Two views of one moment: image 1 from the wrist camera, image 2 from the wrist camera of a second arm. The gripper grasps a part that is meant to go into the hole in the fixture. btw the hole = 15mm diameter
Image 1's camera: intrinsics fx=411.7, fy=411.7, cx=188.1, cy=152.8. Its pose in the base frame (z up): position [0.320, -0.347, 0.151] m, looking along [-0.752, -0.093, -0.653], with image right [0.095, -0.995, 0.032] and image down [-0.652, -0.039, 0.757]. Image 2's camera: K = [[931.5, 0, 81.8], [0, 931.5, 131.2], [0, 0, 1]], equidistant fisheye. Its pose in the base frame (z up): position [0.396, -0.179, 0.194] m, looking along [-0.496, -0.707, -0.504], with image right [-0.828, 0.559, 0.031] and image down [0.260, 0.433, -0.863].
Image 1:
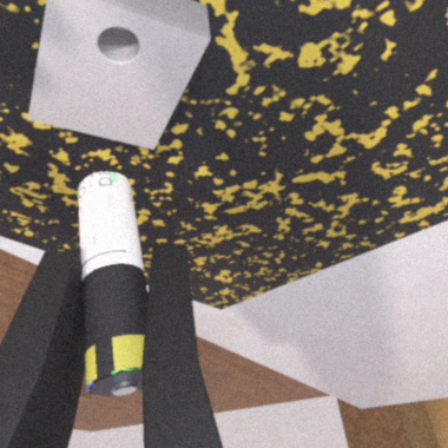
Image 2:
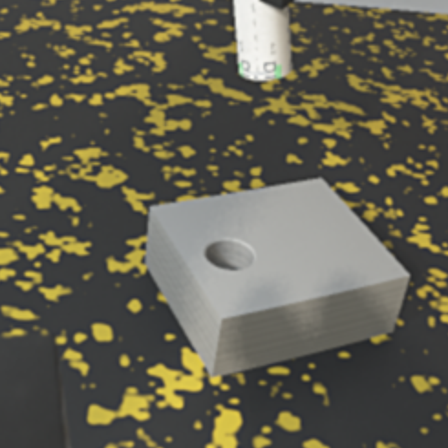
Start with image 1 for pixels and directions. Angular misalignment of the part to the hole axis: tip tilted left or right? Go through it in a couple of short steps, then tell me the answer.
Tip at [104, 188]
50 mm back along its center line: [124, 383]
If it were straight, that would be at [79, 394]
The difference has a component of 42.8 px right
At about 5.18 px/mm, that's 42.8 / 5.18 = 8.3 mm
Its rear end leans asin(8.3 / 50) = 10° that way, so its tip points left
Answer: Left
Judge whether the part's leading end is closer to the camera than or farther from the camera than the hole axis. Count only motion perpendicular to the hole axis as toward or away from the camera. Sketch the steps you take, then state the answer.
Image 1: tip at [104, 188], hole at [118, 46]
Image 2: tip at [265, 71], hole at [229, 253]
Let g be the gap along the axis, d the offset away from image 1's camera, and s the offset to the right in image 1
s ≈ 1.4 mm
In image 1 it looks 38.5 mm out along the axis: 0.58 g + 0.82 d - 0.01 s = 38.5
In image 2 it looks 2.7 mm across the axis (right is positive): 0.78 d - 0.63 s = 2.7
Solving: g = 59.9 mm, d = 4.6 mm
Answer: Farther
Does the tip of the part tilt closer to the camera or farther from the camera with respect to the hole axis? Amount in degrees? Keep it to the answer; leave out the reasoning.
Farther, 6°
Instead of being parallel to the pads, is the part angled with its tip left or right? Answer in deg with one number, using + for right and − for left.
-11
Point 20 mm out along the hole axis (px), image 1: [113, 81]
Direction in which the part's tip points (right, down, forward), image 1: [-0.21, -0.70, 0.68]
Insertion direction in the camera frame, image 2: [-0.03, 0.86, 0.50]
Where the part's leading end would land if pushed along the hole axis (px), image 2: [239, 247]
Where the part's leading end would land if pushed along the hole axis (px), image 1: [121, 57]
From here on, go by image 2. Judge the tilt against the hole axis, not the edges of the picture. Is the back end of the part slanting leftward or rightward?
It slants leftward.
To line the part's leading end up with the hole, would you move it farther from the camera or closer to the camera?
Closer
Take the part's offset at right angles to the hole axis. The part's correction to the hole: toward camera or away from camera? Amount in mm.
Toward camera, 4.0 mm.
